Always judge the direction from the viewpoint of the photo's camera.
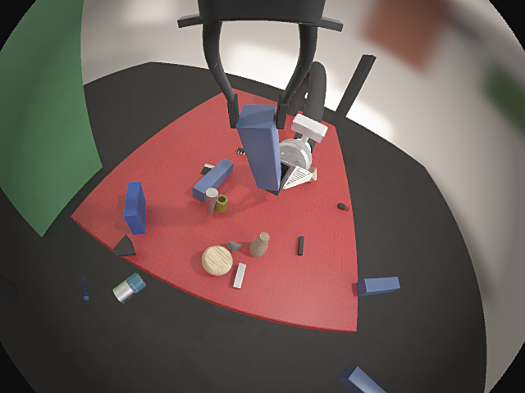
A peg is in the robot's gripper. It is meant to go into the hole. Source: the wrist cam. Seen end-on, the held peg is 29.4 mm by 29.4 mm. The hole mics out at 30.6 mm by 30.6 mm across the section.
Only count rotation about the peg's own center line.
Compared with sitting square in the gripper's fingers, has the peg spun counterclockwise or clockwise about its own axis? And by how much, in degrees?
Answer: 10° clockwise
